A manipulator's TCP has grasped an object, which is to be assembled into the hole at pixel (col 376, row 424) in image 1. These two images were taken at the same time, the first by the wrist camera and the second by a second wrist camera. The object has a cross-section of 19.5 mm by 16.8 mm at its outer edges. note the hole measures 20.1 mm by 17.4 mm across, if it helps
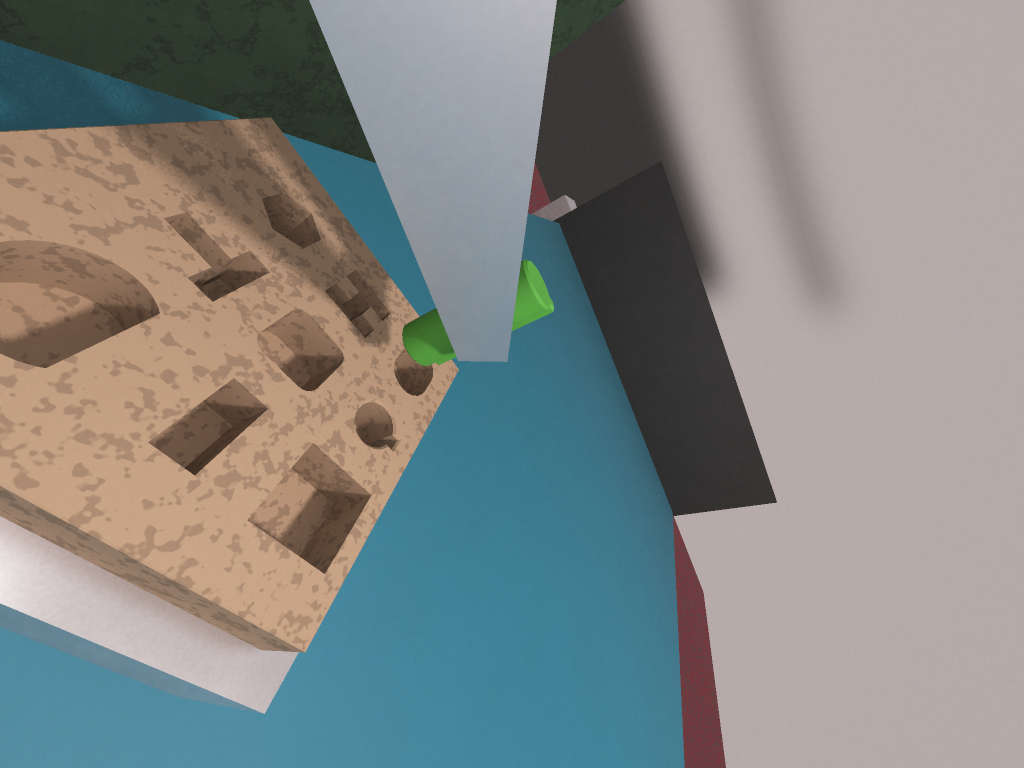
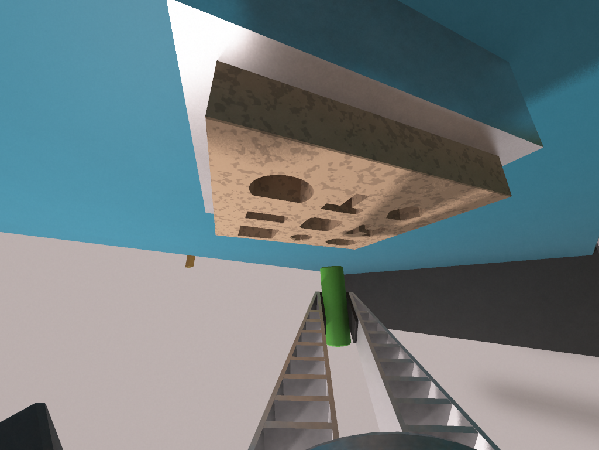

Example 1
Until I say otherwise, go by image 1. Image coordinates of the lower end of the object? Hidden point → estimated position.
[417, 345]
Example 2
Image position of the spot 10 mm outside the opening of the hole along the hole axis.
[395, 417]
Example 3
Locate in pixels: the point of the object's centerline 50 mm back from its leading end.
[538, 283]
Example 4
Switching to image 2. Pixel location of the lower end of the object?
[331, 267]
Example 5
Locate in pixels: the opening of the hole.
[301, 237]
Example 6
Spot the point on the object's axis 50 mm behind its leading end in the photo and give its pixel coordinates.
[338, 343]
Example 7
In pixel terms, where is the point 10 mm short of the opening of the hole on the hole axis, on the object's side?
[301, 250]
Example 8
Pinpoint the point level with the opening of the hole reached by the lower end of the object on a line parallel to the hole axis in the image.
[330, 235]
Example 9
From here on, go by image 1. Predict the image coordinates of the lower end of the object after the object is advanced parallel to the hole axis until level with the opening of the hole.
[373, 366]
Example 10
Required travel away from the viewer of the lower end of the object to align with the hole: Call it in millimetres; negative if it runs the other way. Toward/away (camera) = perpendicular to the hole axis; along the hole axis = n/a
-10.9
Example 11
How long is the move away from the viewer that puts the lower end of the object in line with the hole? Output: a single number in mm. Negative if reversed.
-10.9
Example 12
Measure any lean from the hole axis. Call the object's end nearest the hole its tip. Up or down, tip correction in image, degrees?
Up 2°
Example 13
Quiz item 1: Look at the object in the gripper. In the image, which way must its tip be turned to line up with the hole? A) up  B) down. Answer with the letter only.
A
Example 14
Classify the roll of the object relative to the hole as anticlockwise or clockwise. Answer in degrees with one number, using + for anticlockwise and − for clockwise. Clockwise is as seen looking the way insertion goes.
20
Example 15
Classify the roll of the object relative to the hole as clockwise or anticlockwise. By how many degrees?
anticlockwise, 20 degrees
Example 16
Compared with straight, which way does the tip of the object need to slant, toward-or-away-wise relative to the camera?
Away from the camera
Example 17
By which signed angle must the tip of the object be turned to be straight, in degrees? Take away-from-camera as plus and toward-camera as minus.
+4°
